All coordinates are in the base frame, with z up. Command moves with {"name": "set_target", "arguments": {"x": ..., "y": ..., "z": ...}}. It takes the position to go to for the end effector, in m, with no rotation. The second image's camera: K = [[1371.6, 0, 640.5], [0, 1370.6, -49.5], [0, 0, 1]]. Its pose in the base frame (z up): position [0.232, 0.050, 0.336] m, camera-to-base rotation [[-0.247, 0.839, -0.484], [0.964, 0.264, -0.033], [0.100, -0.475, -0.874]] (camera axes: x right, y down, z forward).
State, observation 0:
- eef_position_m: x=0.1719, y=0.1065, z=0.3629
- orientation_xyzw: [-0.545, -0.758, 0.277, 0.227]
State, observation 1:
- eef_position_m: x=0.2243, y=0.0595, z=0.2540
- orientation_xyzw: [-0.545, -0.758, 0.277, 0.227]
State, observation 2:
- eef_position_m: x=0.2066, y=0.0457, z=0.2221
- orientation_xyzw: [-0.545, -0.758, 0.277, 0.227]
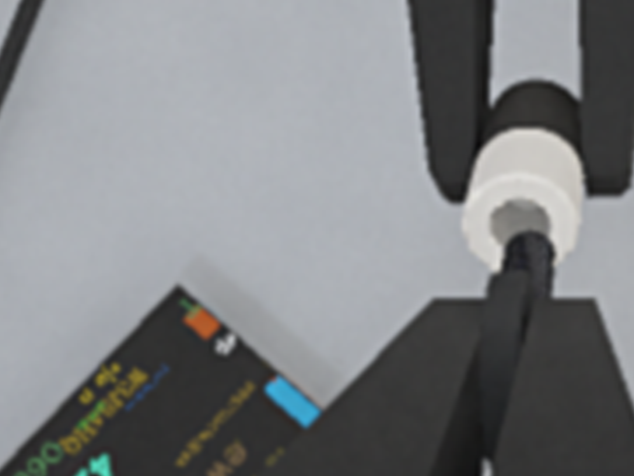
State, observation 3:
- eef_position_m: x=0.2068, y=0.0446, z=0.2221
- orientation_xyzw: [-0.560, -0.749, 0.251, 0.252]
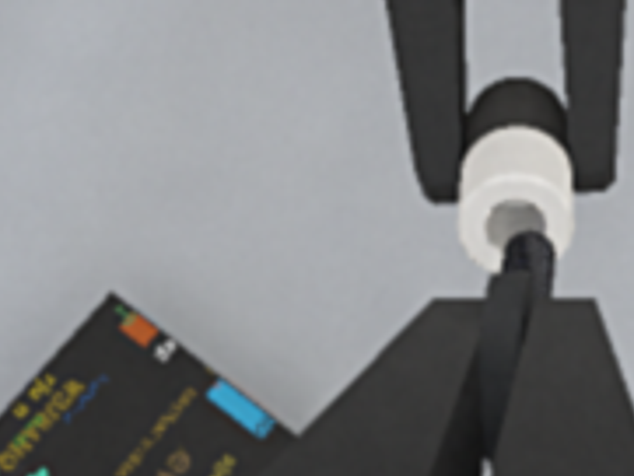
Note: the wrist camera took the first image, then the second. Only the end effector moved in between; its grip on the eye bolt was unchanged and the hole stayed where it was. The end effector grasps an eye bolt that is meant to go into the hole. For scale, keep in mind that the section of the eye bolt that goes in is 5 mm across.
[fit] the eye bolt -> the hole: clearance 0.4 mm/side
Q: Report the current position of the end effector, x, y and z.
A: x=0.2068, y=0.0446, z=0.2221
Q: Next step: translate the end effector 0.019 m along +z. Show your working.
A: Now at x=0.2068, y=0.0446, z=0.2221
Move by x=0.0000, y=0.0000, z=0.0190
x: 0.2068 + 0.0000 = 0.2068
y: 0.0446 + 0.0000 = 0.0446
z: 0.2221 + 0.0190 = 0.2411
Final answer: {"name": "set_target", "arguments": {"x": 0.2068, "y": 0.0446, "z": 0.2411}}
